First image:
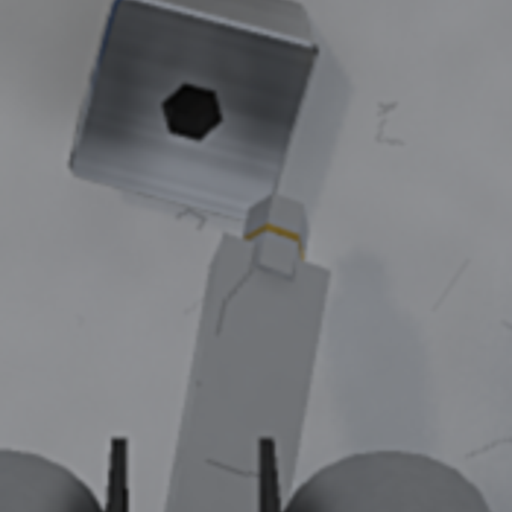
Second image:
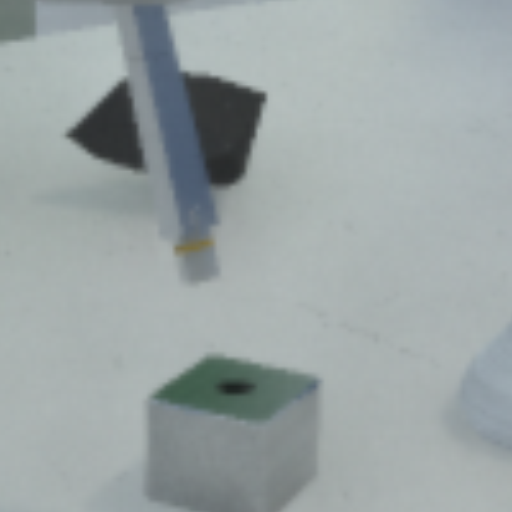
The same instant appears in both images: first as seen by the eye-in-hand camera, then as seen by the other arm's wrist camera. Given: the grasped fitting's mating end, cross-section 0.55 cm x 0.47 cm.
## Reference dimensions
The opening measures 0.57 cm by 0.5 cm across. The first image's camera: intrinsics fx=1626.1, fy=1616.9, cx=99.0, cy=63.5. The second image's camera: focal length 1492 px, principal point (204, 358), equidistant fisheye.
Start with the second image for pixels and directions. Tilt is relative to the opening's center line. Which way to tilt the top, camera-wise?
Toward the camera.

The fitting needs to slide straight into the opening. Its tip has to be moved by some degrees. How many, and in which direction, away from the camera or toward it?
12.5 degrees, away from the camera.

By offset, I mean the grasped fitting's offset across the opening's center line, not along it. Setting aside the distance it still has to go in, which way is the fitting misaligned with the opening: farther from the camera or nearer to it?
Nearer

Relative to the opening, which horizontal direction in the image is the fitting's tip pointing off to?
Right

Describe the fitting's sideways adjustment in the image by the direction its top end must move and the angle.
Right, 13.4°

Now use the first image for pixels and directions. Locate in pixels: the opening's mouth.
(192, 112)

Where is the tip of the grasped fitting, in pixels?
(279, 217)

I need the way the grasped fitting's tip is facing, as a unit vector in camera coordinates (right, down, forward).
[0.20, -0.52, 0.83]

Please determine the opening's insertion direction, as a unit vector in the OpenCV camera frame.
[0.05, -0.27, 0.96]

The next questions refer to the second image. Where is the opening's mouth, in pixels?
(235, 387)

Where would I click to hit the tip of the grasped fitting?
(201, 280)

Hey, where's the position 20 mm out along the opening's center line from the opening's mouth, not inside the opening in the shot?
(237, 255)

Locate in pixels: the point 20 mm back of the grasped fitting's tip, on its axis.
(168, 136)

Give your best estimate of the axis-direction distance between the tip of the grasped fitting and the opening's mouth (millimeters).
18.4

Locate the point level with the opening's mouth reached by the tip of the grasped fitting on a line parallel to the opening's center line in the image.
(200, 404)

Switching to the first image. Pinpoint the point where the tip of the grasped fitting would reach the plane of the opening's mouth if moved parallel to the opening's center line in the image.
(268, 147)

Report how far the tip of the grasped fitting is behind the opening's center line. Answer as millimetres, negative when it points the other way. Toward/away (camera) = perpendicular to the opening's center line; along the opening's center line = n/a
4.2
